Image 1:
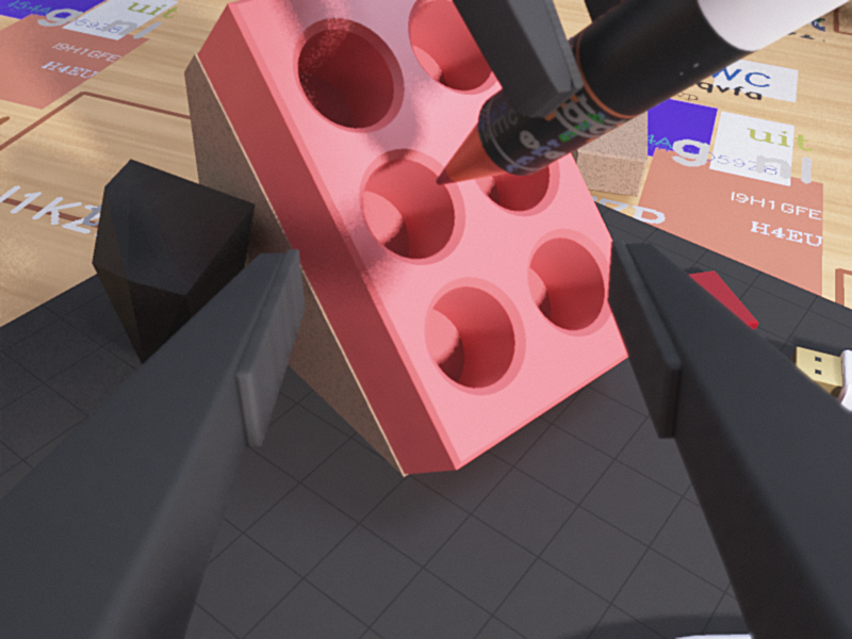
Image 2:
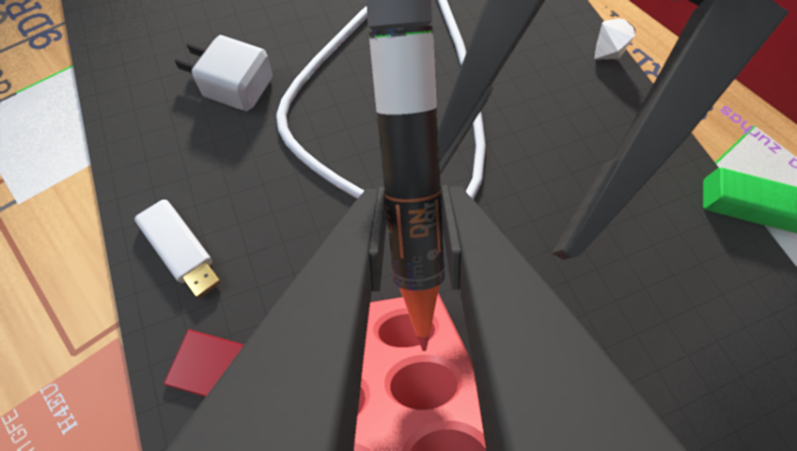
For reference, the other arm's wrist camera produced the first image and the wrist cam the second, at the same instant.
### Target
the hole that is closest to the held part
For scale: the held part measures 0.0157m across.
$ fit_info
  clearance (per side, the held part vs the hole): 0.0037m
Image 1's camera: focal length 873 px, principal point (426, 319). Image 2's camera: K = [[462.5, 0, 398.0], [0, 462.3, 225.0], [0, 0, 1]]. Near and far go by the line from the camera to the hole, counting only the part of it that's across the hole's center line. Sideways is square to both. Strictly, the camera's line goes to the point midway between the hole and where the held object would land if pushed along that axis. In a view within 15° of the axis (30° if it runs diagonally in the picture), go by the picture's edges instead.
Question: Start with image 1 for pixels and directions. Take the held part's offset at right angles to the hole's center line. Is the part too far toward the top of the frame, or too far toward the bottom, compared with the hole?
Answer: Too far toward the top
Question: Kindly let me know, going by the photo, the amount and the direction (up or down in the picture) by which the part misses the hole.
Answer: Up, 1.5 mm
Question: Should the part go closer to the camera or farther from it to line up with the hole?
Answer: Farther
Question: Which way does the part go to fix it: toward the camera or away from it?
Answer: Away from the camera, 0.7 mm.
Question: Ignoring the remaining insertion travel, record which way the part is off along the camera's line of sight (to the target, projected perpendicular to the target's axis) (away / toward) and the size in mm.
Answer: Toward, 0.7 mm
